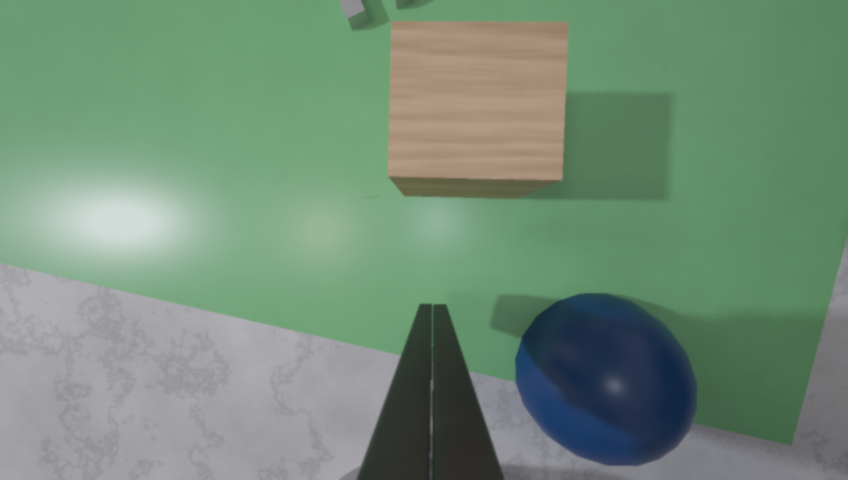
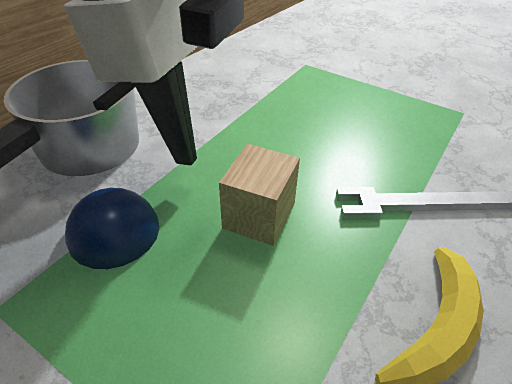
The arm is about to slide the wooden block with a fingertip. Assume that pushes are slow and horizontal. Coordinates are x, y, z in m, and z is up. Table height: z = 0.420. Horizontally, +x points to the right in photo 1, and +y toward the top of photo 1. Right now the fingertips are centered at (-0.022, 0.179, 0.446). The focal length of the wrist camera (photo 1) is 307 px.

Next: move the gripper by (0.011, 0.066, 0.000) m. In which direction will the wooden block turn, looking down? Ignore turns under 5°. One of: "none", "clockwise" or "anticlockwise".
none

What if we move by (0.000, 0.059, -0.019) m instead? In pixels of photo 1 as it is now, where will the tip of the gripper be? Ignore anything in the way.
(433, 177)
